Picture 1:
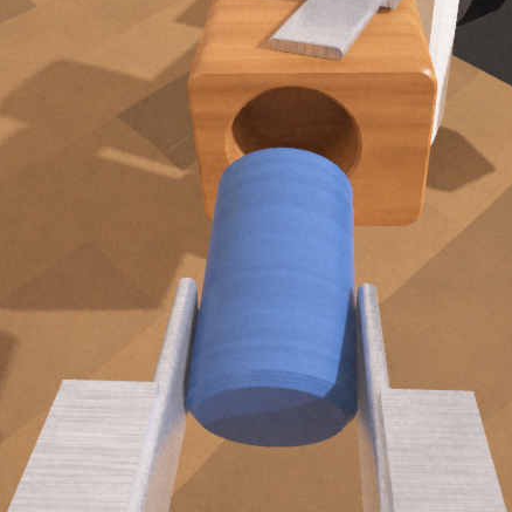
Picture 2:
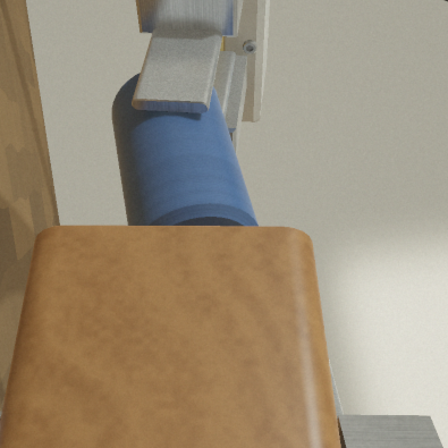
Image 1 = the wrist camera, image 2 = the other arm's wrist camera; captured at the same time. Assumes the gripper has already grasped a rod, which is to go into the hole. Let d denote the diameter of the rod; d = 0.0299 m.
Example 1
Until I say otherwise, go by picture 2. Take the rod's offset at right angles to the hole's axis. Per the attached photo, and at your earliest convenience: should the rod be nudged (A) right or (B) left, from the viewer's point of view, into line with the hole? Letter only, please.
B

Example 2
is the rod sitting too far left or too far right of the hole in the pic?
too far right

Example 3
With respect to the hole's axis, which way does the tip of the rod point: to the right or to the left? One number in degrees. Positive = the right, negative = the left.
10.2

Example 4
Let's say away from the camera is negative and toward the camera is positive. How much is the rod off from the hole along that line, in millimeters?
-1.1 mm

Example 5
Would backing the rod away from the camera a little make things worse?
Yes

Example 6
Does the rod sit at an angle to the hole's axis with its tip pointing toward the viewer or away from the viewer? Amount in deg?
1.0 degrees toward

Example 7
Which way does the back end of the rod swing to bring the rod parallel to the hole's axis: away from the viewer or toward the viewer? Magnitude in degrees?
1.0 degrees toward

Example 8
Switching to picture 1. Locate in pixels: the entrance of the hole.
(293, 147)

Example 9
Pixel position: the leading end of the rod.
(285, 189)

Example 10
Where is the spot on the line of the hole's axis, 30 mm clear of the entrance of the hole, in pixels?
(289, 227)

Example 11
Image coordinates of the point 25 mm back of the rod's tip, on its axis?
(279, 283)

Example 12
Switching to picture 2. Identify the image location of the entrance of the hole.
(188, 327)

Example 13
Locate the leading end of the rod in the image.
(198, 254)

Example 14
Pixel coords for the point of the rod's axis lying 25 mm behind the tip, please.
(180, 178)

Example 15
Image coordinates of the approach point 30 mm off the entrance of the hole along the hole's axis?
(189, 217)

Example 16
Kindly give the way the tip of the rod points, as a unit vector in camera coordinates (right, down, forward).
[0.16, 0.78, -0.60]

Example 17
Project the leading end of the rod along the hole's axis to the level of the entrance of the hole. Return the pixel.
(198, 330)

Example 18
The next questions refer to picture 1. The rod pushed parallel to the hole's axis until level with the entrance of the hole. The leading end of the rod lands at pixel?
(288, 140)

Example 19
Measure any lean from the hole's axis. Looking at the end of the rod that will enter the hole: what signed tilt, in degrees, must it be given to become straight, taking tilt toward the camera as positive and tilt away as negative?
-10.3°

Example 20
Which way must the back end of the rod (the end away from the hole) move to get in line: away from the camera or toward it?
Toward it
